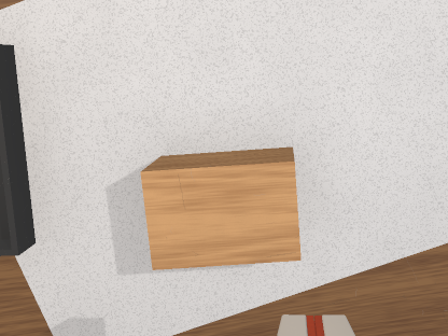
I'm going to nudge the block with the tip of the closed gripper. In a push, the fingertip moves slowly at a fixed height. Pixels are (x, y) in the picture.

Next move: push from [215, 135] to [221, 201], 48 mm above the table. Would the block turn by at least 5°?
No
